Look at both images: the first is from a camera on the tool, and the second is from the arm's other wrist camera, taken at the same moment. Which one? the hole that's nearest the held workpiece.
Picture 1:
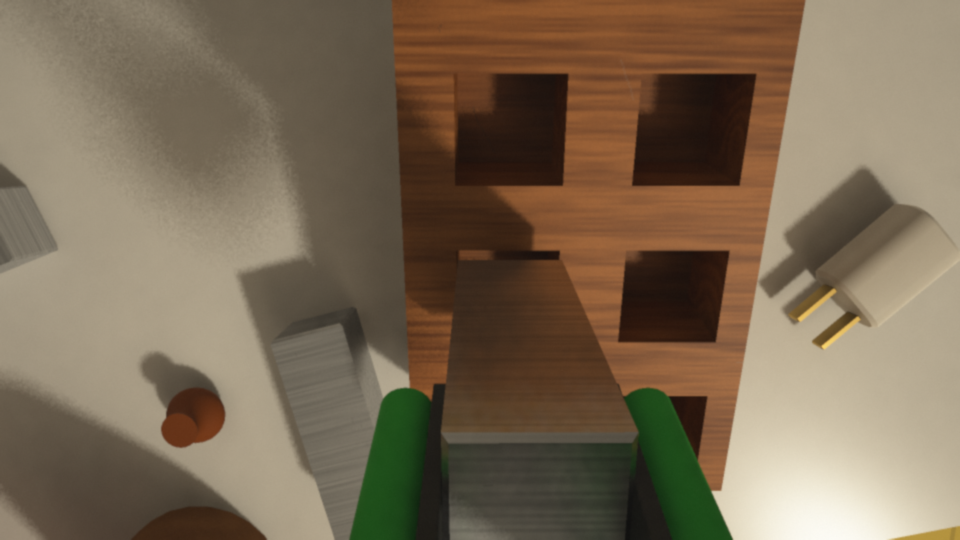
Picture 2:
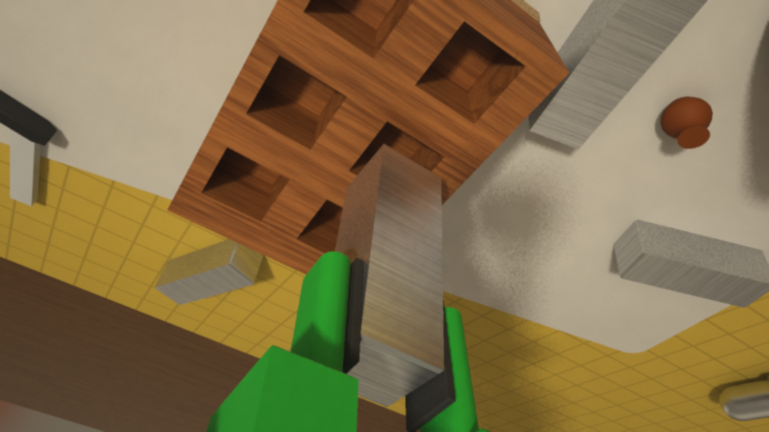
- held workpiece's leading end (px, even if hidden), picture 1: (509, 307)
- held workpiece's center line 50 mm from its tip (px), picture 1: (524, 419)
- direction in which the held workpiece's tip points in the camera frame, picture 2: [0.07, -0.68, 0.73]
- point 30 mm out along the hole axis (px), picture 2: (395, 217)

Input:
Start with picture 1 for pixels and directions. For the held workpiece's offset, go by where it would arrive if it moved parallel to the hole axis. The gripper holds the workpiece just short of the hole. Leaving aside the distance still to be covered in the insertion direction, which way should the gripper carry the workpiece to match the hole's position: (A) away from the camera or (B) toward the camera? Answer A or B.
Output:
A
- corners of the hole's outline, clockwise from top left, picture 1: (456, 250), (559, 250), (555, 342), (457, 342)
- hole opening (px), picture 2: (396, 163)
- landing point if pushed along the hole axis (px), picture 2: (393, 166)
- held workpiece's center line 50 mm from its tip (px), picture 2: (382, 297)
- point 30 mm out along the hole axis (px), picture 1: (513, 359)
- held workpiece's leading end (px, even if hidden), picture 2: (393, 181)
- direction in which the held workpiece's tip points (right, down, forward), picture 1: [0.00, -0.30, 0.96]
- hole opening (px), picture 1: (507, 297)
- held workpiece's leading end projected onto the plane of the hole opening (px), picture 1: (507, 291)

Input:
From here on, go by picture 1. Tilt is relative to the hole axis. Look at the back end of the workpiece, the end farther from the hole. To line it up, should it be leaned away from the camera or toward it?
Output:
Away

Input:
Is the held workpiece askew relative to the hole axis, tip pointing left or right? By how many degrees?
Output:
left, 0.7°

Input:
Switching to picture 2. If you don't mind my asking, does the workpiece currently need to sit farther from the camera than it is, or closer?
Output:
closer

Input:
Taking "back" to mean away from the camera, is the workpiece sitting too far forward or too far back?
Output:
too far back
